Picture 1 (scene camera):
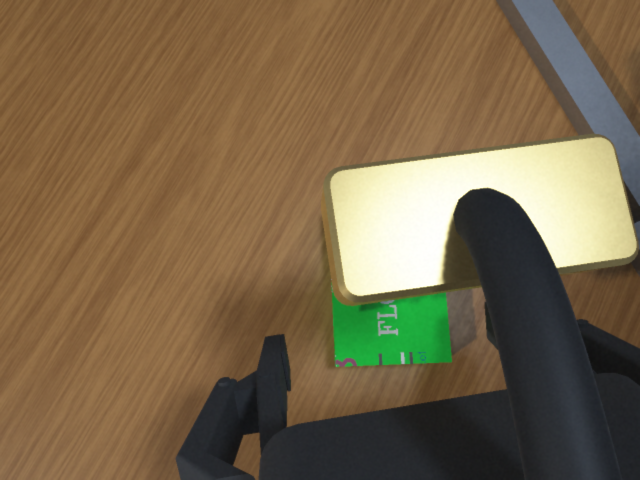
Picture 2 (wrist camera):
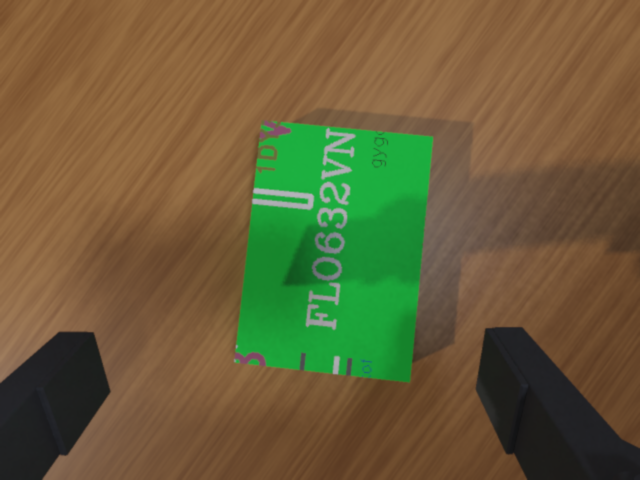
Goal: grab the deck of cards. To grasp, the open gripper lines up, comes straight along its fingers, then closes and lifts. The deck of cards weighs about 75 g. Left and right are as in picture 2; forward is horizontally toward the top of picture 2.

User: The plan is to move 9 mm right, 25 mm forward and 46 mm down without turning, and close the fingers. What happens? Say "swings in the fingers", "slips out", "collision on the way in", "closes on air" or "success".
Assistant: success

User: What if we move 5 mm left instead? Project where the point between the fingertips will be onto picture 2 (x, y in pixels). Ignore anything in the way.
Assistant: (268, 360)

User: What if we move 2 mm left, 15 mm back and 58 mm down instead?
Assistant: (299, 360)

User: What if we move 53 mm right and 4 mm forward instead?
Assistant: (511, 345)

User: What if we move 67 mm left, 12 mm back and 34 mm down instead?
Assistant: (96, 369)

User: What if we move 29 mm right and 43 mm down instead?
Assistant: (384, 329)

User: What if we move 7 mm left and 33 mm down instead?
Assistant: (278, 335)
